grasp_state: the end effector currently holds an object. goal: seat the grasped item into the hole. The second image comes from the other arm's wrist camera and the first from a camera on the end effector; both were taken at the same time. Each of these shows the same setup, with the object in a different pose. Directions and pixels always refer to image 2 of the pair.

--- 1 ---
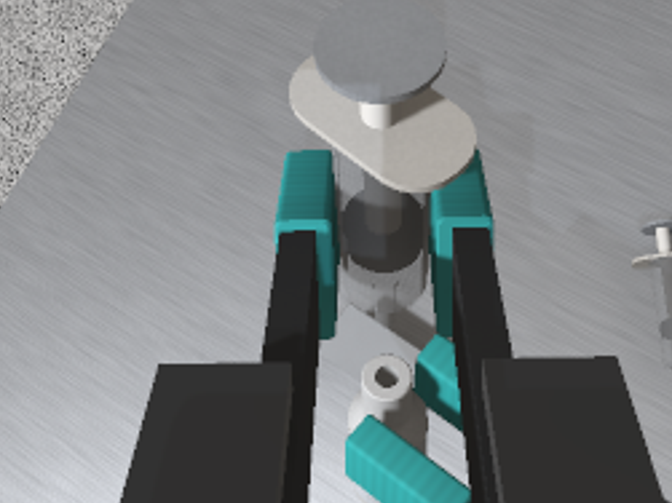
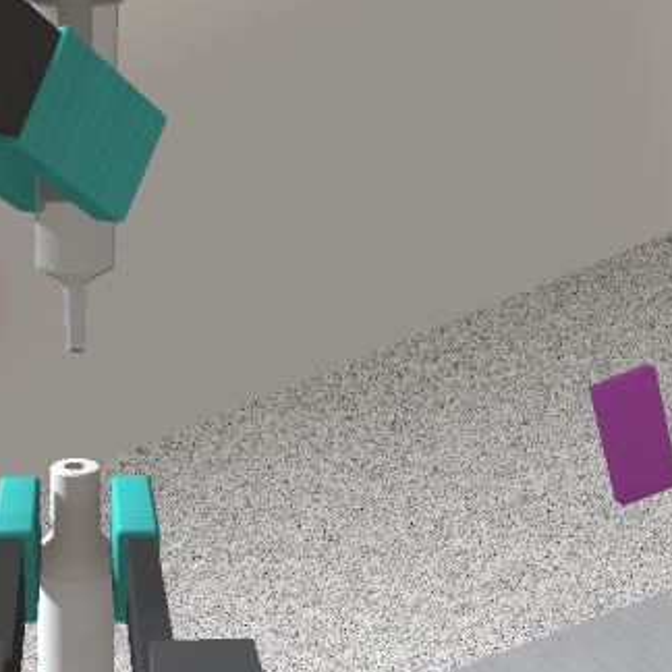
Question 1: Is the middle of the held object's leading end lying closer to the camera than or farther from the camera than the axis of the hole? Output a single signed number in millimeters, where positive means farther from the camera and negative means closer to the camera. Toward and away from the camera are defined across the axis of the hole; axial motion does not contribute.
0.0
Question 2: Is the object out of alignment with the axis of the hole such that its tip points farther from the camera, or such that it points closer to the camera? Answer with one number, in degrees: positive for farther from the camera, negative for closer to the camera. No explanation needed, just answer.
0
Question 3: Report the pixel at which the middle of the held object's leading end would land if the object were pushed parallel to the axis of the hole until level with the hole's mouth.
(75, 466)

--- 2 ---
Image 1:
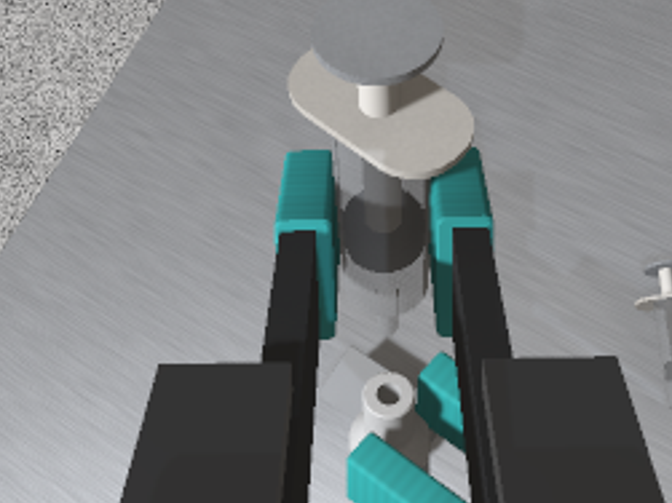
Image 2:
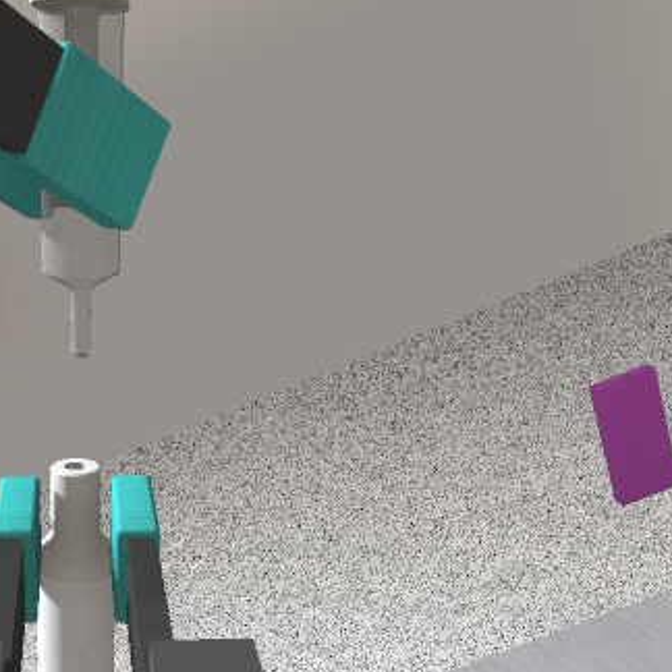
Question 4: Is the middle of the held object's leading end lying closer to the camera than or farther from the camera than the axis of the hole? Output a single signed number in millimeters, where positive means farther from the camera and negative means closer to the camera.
0.8
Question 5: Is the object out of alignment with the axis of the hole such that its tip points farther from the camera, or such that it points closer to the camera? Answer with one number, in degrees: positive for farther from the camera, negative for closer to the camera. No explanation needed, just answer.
-1
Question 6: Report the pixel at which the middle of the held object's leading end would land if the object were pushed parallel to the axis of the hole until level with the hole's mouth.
(80, 464)

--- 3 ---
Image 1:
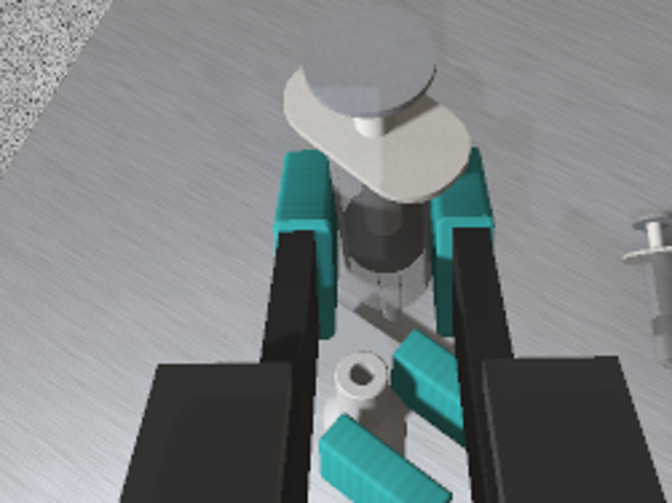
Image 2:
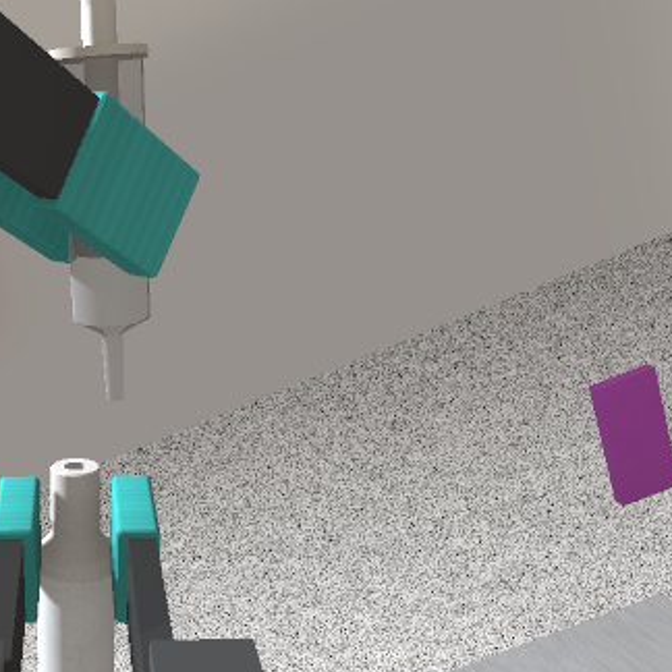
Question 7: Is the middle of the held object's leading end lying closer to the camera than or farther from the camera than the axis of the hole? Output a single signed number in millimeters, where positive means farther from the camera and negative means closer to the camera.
-1.3
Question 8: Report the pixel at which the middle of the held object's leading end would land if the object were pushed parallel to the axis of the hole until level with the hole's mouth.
(114, 468)

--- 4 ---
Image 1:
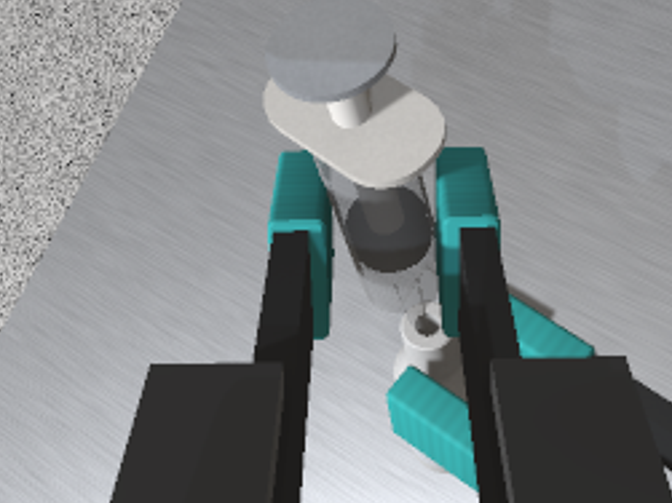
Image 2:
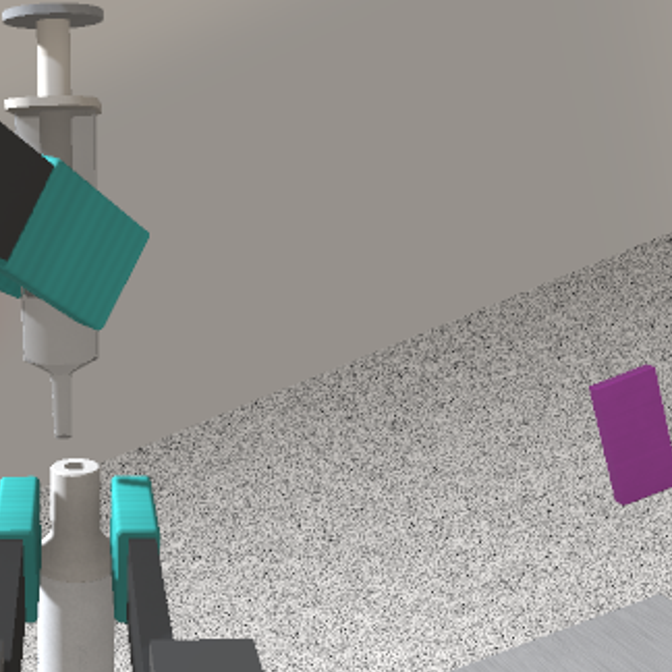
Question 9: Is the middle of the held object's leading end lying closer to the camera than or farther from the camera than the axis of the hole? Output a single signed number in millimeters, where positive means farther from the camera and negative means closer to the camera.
-0.6
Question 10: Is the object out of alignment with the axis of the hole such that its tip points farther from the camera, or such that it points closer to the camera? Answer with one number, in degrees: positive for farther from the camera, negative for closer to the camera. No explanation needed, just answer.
-4
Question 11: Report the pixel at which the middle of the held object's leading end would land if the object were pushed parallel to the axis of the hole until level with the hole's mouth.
(63, 467)

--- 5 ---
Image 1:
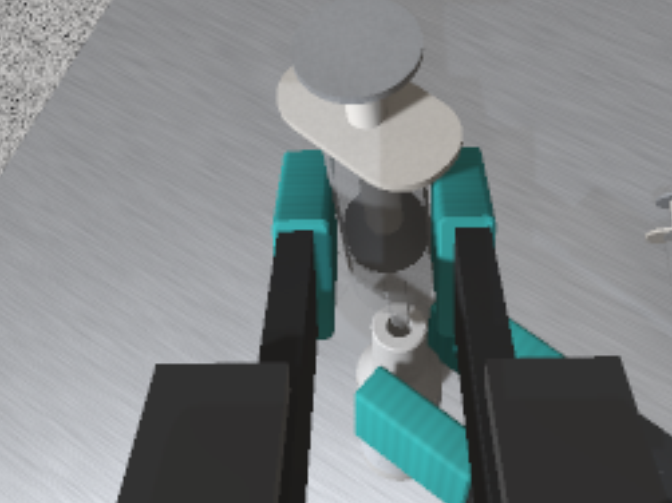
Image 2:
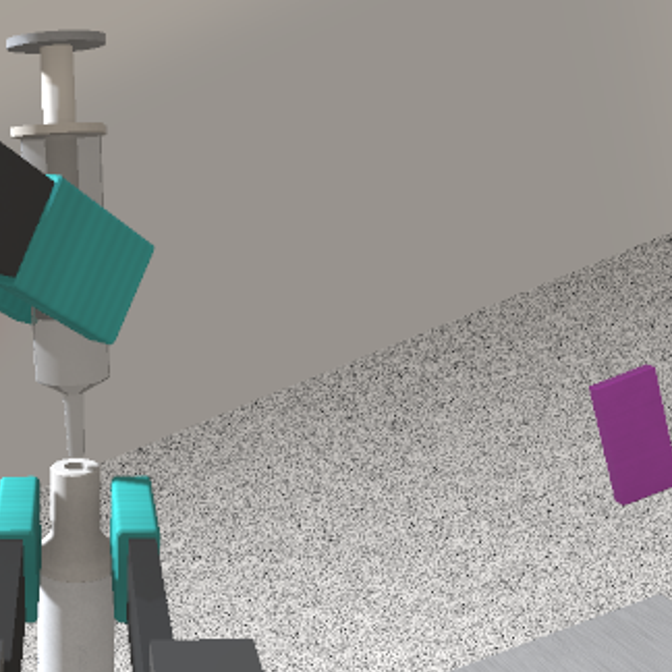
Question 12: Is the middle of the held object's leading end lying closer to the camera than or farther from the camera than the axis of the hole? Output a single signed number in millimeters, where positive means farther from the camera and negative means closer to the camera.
-0.2
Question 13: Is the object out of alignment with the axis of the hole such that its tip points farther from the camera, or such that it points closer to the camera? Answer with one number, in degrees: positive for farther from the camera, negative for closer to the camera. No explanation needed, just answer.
-4
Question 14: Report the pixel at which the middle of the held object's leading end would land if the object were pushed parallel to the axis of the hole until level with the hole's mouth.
(76, 466)
